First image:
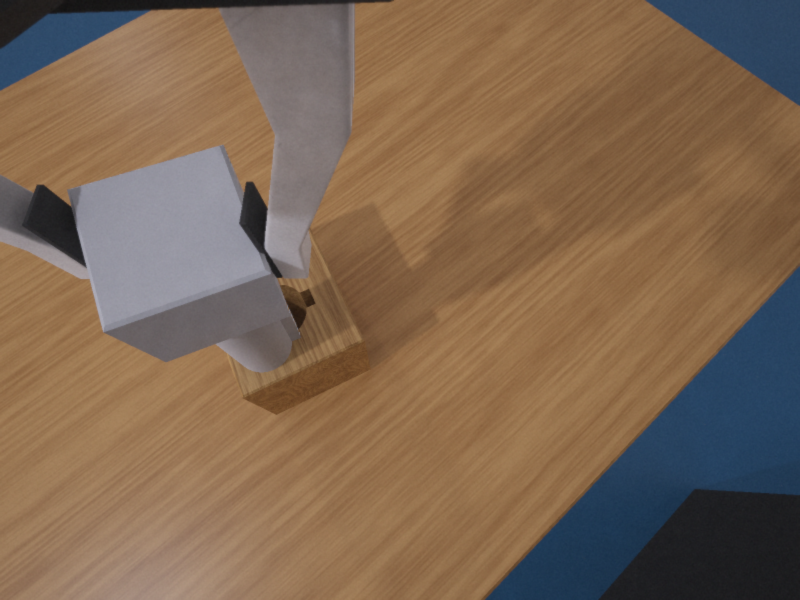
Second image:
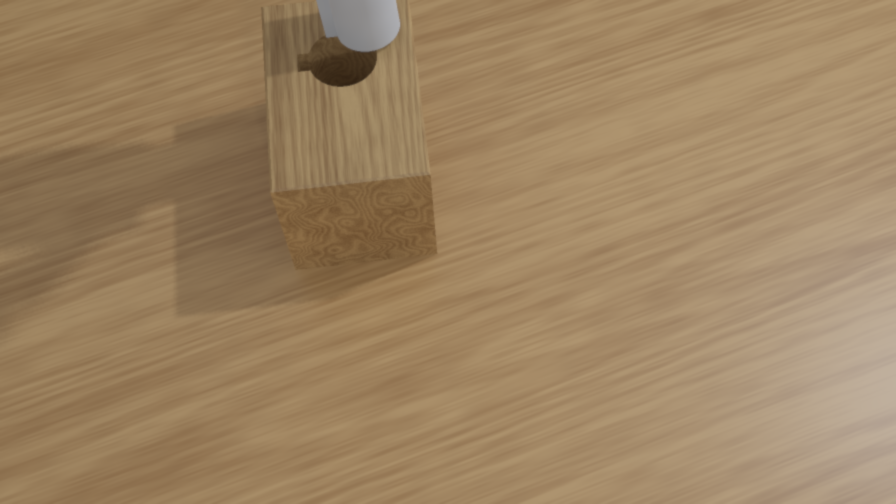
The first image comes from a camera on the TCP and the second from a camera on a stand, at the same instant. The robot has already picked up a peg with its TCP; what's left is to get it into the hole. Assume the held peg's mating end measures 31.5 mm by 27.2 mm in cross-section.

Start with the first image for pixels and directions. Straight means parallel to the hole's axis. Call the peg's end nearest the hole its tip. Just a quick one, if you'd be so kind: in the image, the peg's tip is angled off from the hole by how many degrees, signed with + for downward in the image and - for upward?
-2°
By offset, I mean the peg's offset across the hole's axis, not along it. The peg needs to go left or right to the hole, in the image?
Right
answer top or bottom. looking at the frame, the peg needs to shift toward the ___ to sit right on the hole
top
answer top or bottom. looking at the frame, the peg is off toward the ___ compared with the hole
bottom
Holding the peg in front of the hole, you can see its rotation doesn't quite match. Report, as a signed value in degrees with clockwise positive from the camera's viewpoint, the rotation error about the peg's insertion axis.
+3 degrees
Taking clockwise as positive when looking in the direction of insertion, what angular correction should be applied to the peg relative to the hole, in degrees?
-3°
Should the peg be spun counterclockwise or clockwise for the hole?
Counterclockwise
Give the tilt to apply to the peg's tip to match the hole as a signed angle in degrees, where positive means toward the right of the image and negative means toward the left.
+4°
